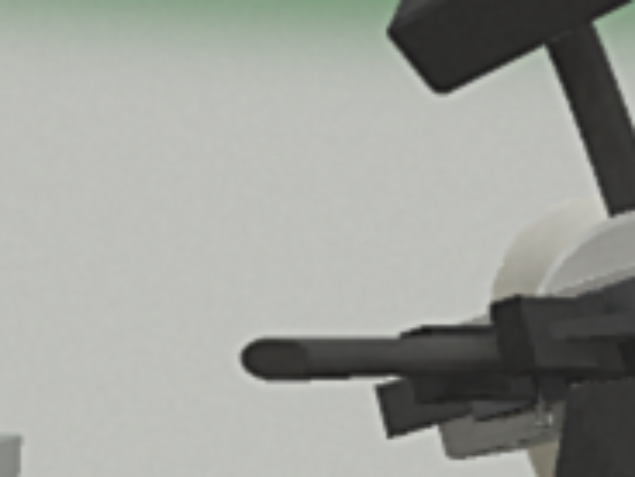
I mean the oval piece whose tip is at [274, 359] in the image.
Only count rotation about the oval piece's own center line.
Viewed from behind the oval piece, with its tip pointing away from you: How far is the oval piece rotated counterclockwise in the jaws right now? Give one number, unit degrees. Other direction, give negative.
19

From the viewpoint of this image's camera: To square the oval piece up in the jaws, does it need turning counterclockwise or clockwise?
counterclockwise

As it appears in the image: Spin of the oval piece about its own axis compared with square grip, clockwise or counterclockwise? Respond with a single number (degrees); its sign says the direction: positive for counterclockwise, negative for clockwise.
-19

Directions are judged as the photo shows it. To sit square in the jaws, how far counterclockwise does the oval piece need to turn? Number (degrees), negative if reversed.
19
